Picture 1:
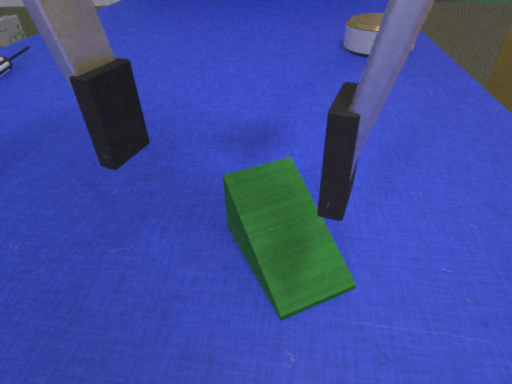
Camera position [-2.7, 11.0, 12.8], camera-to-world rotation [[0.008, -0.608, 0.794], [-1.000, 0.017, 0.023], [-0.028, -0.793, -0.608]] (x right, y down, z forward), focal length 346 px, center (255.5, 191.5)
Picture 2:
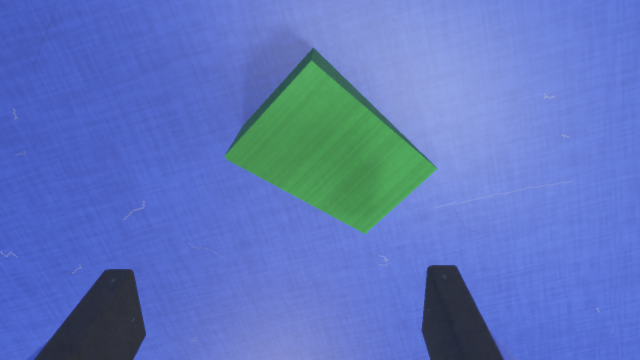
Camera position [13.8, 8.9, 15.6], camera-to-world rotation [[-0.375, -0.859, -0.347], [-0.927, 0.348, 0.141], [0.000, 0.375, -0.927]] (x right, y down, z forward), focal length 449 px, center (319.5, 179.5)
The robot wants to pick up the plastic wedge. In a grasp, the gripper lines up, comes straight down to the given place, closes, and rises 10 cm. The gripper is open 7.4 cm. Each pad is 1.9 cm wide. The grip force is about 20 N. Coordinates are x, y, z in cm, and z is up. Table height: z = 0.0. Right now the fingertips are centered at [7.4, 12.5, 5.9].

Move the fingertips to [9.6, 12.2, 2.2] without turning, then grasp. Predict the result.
It slips out of the fingers as they lift.

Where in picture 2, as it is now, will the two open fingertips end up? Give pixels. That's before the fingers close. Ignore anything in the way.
[158, 175] and [388, 172]

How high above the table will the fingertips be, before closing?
2.2 cm

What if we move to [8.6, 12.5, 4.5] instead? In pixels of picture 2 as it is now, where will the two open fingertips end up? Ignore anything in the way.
[137, 238] and [400, 234]
